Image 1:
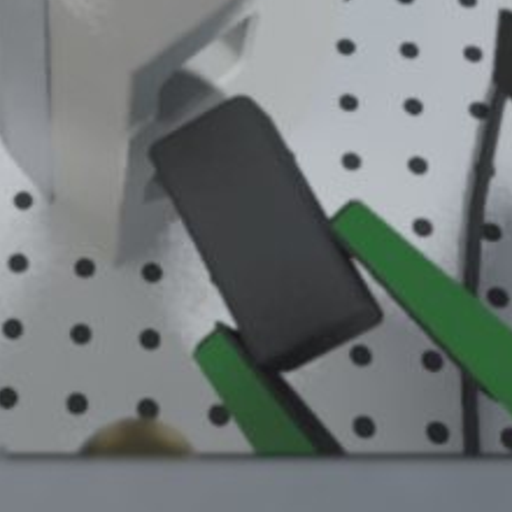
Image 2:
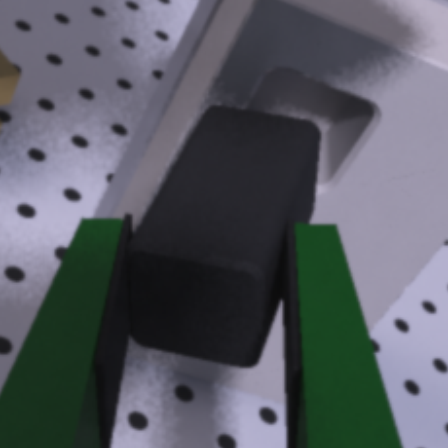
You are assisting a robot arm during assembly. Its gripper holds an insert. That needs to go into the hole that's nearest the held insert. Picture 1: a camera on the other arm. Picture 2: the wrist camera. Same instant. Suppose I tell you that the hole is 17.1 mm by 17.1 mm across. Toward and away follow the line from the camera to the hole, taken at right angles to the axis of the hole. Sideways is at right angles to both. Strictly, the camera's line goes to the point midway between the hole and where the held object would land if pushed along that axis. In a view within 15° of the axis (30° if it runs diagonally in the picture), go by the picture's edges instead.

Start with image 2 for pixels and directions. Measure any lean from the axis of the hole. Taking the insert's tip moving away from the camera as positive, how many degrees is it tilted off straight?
6°

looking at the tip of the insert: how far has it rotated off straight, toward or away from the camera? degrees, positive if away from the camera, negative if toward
+6°

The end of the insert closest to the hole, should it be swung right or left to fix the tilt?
It should be swung left.

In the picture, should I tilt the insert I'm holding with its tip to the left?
Yes

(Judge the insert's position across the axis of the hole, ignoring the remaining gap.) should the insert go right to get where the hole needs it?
yes

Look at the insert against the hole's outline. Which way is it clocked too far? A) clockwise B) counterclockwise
B

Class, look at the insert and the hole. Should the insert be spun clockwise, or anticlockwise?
clockwise
